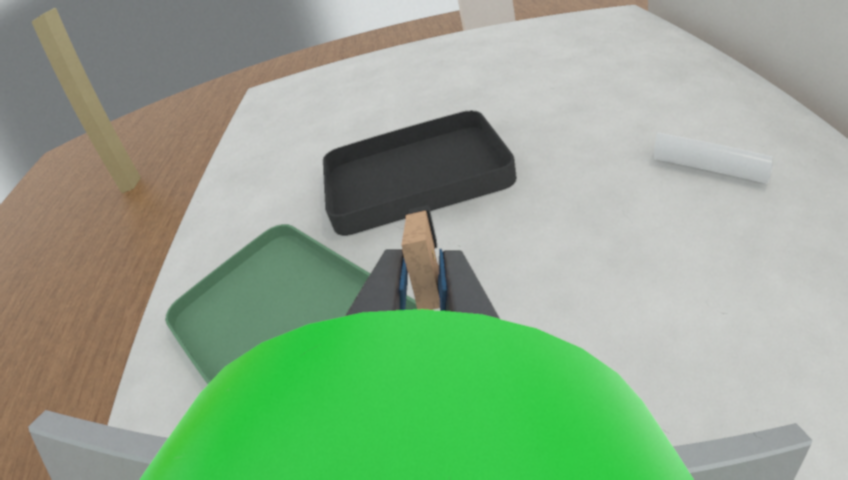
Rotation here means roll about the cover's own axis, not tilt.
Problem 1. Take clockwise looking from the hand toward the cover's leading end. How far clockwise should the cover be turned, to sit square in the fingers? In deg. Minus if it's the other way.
14
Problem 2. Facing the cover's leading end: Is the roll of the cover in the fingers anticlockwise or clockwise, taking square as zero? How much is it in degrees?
Clockwise, 14°
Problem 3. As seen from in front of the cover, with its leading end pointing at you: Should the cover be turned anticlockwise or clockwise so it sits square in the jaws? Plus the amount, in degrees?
Anticlockwise, 14°
